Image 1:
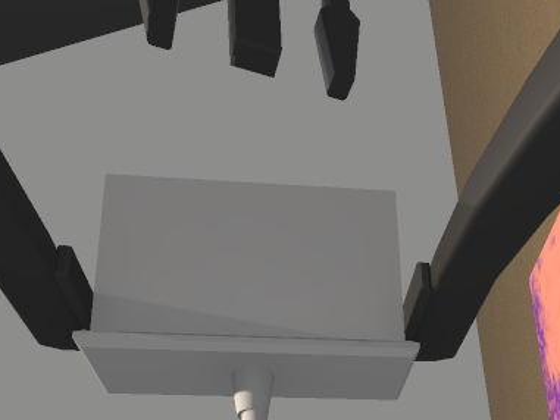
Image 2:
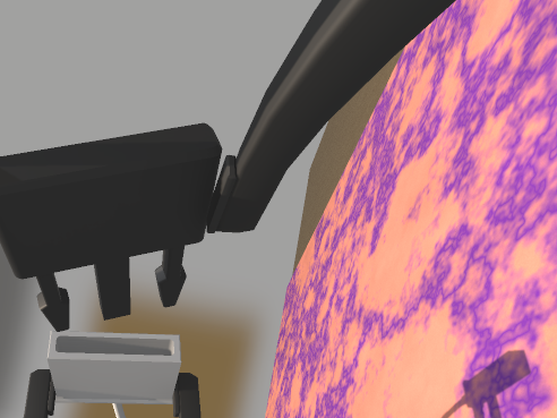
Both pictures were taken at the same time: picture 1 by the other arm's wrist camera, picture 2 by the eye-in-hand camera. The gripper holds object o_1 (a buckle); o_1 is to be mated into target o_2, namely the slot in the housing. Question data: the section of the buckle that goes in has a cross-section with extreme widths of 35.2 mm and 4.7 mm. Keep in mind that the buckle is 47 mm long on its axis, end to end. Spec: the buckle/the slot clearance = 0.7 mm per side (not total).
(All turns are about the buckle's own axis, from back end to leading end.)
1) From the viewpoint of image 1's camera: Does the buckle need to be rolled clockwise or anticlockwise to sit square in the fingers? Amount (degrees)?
15° anticlockwise
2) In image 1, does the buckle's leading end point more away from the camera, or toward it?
toward
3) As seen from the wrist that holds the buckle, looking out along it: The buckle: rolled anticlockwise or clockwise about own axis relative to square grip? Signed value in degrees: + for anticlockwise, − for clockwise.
15
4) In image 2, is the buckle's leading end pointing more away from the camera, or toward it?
away
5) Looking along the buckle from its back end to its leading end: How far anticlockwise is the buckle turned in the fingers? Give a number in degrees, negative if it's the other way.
15
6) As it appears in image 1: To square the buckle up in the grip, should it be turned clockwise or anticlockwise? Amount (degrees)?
15° anticlockwise
